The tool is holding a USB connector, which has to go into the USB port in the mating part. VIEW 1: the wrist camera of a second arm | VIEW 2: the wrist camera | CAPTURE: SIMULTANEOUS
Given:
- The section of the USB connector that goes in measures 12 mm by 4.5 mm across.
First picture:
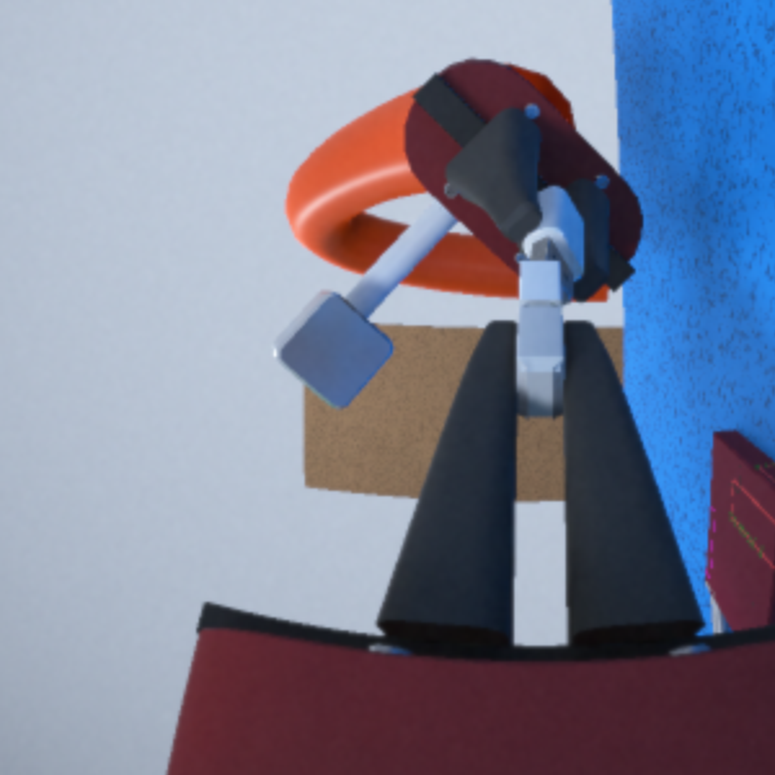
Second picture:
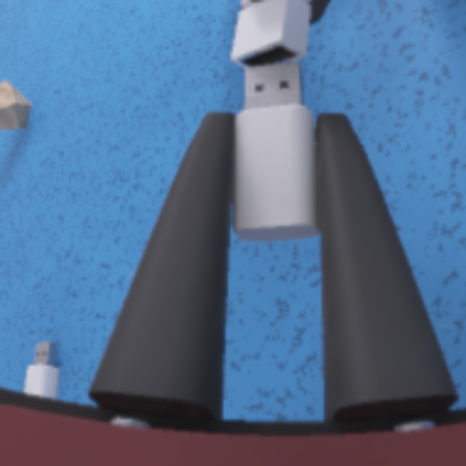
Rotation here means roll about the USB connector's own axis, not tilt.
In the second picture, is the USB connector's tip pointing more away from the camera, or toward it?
away
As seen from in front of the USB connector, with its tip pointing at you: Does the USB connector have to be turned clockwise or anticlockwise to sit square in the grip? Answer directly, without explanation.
anticlockwise
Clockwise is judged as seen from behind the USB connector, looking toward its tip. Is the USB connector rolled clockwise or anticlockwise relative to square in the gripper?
anticlockwise
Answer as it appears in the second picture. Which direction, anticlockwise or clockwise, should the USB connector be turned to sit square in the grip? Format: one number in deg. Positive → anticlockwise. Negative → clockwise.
-14.4
